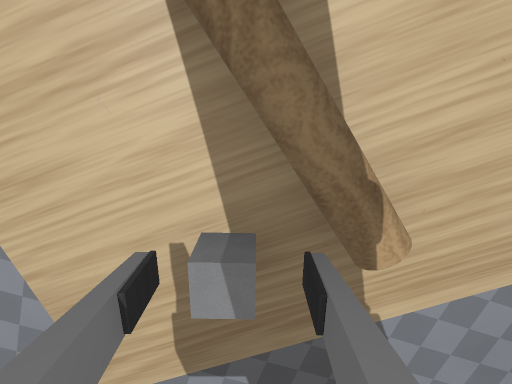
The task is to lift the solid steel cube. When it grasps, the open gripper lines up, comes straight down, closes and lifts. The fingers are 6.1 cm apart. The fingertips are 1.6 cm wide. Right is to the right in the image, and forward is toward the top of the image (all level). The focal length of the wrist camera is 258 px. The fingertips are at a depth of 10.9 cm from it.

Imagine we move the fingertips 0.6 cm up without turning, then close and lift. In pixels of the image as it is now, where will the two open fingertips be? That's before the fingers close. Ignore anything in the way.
[153, 277] and [306, 278]

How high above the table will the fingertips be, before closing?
3.3 cm

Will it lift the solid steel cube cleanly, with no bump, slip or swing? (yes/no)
no
